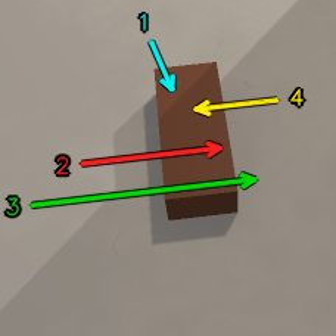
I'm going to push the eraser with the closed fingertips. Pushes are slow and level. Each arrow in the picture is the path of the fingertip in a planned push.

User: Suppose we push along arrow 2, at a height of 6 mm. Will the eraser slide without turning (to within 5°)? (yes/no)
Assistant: no
